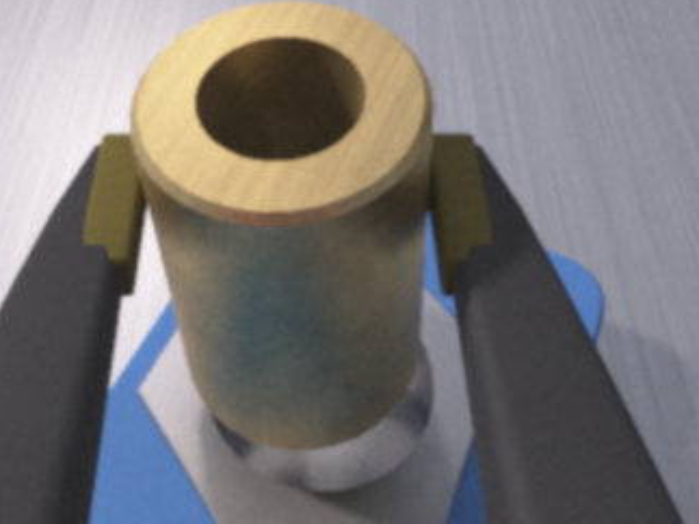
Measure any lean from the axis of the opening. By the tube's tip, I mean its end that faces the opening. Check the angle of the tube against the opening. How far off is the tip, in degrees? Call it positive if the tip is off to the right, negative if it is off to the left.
+3°
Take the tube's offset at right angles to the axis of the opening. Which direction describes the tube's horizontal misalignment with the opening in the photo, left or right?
Left
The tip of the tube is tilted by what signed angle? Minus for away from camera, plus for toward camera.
-3°
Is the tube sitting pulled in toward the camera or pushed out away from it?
Pushed out away from the camera, 1 mm.
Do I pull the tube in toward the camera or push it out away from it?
Pull it in toward the camera, 1 mm.
